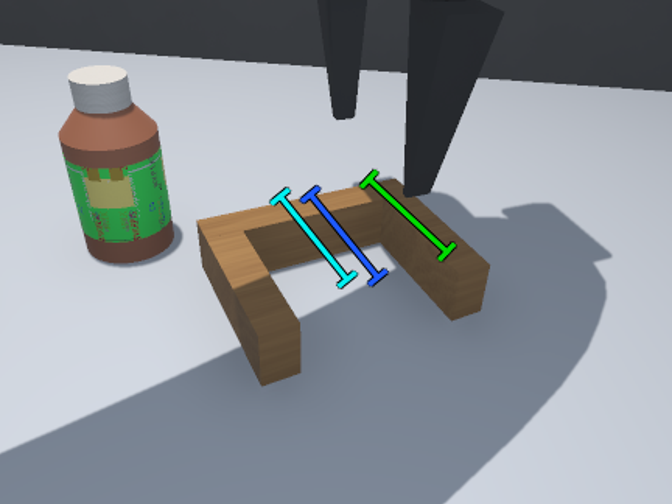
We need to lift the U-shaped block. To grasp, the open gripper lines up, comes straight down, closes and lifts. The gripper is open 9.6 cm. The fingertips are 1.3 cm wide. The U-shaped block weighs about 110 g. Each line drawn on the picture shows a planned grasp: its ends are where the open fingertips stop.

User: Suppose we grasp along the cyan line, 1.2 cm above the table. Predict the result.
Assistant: It's held firmly, and lifts cleanly.
